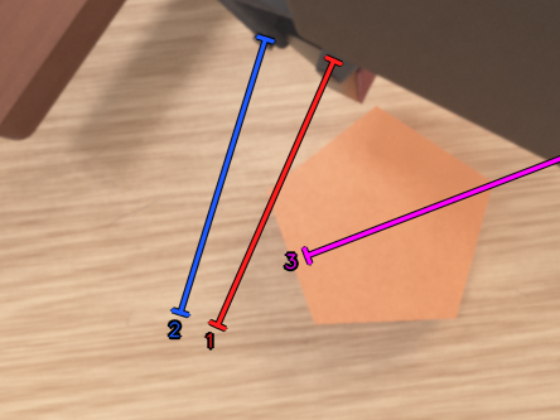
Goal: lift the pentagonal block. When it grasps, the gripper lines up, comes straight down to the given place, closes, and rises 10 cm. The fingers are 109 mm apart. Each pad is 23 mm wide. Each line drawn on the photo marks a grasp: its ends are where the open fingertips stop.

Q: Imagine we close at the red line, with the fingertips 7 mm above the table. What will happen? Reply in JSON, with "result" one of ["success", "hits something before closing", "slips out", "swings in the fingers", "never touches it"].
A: {"result": "slips out"}
